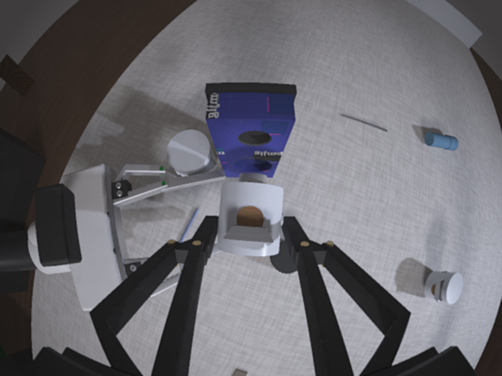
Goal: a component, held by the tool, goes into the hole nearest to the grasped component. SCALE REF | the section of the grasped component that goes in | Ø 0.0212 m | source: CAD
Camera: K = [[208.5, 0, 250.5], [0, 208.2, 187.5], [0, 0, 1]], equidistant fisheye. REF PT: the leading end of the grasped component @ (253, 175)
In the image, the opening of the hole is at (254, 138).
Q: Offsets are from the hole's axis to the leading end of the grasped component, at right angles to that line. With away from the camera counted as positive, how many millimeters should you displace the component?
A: -16 mm

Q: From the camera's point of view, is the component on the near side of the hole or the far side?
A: The far side.

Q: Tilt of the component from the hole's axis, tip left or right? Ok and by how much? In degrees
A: Right, 4°

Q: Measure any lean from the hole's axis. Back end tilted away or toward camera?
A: away

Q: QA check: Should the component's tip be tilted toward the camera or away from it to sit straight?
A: The tip should be tilted 6° away from the camera.

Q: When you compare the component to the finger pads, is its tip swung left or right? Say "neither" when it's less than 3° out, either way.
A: Right

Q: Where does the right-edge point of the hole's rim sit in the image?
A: (270, 139)

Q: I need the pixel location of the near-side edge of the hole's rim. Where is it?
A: (254, 131)

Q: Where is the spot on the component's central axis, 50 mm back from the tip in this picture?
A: (248, 242)

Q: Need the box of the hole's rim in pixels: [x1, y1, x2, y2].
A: [239, 131, 270, 145]

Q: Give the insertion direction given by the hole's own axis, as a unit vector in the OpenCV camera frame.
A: [0.01, -0.97, 0.23]

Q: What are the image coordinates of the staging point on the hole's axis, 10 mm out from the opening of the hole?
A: (254, 151)

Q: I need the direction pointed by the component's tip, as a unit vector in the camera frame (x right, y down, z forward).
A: [0.08, -0.99, 0.12]

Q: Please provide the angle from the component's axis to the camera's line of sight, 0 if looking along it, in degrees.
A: 79°

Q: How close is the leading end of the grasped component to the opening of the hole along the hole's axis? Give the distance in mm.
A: 23 mm

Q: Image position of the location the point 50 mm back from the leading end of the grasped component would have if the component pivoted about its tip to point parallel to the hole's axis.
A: (252, 243)

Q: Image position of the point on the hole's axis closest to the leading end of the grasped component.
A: (254, 168)

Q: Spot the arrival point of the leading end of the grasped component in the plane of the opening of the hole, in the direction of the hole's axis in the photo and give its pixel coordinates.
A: (253, 148)
